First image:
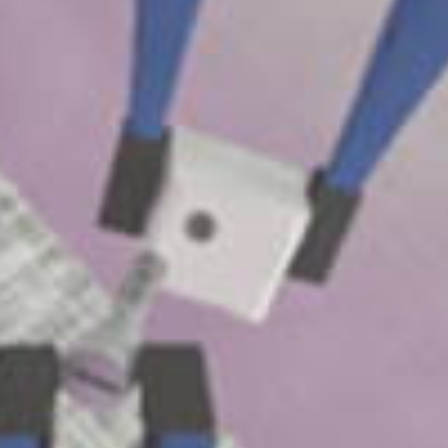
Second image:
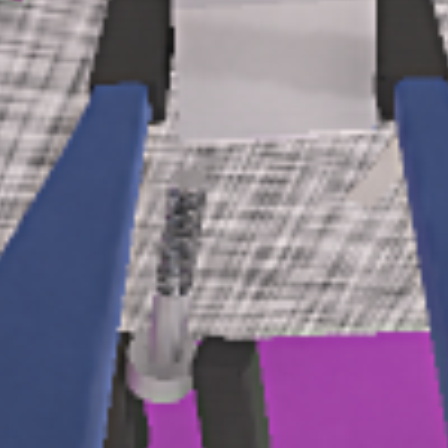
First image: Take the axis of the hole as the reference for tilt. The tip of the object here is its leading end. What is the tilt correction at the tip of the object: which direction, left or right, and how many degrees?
Left, 10°
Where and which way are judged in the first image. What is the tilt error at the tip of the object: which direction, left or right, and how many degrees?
Right, 10°
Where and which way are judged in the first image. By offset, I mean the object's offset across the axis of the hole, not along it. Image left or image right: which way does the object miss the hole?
Image left
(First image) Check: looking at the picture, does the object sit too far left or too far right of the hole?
Too far left
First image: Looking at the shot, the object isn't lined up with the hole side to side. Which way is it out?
Left
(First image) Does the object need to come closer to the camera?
Yes.
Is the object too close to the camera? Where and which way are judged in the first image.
No.
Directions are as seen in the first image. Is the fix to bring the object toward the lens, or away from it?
Toward the lens, 2 mm.
